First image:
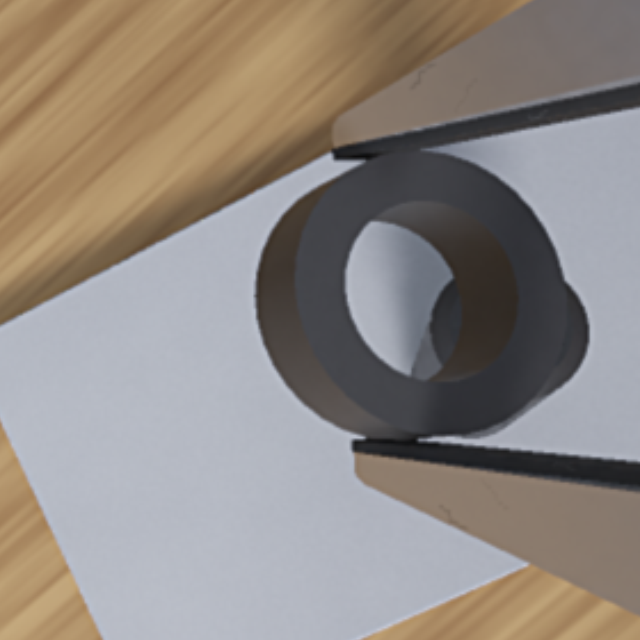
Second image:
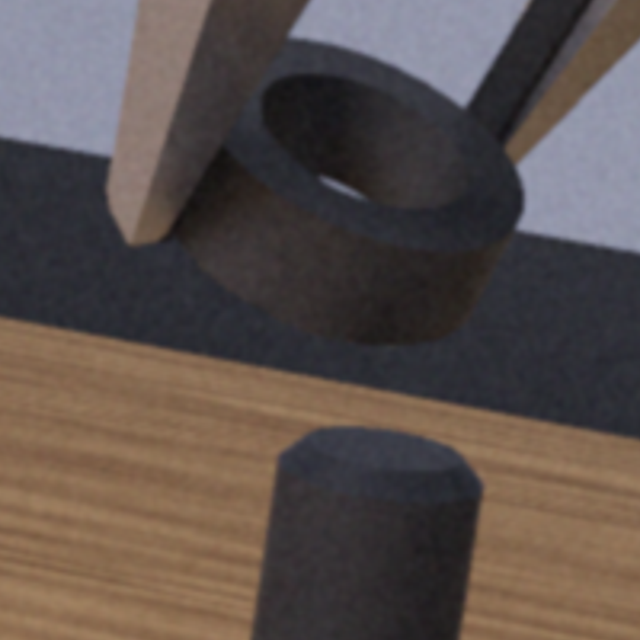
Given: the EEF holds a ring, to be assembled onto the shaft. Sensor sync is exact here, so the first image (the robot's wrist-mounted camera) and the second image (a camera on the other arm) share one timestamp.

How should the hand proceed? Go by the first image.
Swing the ring's back end 26.8 degrees to the left, pivoting on its lower end. Shift the ring 12.3 mm to the right and 0.8 mm toward the bottom of the picture. Then guide it straight on.
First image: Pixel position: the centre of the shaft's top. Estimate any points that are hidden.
x=510, y=326
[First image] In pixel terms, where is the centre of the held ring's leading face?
x=381, y=305
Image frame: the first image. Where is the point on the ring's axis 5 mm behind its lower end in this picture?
x=409, y=297
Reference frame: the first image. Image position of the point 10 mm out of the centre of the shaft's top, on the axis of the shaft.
x=522, y=310
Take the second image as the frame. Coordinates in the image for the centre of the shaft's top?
x=384, y=447
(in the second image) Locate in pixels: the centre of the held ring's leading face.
x=319, y=235
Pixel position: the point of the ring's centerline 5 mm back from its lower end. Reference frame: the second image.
x=344, y=182
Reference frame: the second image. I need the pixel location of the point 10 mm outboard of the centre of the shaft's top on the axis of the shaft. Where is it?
x=406, y=309
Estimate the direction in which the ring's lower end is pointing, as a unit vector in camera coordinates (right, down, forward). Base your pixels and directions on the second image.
[-0.42, 0.80, 0.44]
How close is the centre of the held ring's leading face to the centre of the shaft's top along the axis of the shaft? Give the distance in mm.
12.6 mm
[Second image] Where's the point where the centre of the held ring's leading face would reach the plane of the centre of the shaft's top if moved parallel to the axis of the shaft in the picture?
x=294, y=401
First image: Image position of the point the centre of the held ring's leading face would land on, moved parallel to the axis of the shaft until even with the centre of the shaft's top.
x=379, y=325
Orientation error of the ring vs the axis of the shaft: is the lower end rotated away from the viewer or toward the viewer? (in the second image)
away
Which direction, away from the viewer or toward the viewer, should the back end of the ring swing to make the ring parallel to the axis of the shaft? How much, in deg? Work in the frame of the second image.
away, 22.6 degrees
